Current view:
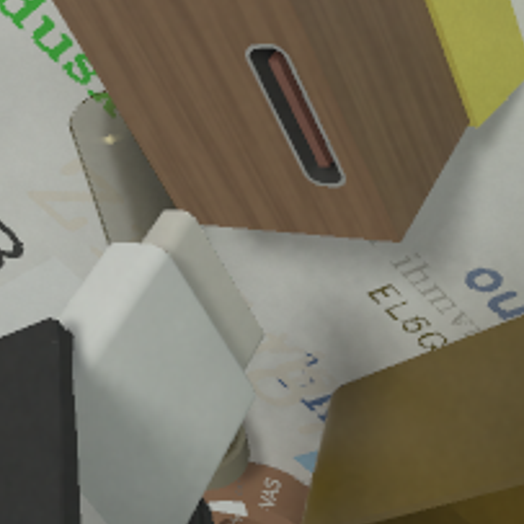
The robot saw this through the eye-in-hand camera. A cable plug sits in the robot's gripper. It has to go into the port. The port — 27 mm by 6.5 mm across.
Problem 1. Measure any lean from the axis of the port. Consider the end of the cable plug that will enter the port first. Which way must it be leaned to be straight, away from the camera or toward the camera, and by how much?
Toward the camera, 2.5°
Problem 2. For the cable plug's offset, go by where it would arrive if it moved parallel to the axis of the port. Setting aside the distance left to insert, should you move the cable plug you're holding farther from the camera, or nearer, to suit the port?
Nearer
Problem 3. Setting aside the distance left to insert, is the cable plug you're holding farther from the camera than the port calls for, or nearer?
Farther
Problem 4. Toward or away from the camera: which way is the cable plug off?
Away from the camera
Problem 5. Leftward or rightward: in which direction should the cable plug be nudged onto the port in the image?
Leftward
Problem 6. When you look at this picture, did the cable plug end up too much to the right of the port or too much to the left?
right
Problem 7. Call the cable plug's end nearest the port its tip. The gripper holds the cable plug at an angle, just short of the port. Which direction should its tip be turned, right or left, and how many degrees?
Right, 2.2 degrees
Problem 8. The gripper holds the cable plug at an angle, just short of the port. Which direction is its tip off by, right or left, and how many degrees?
Left, 2.2 degrees
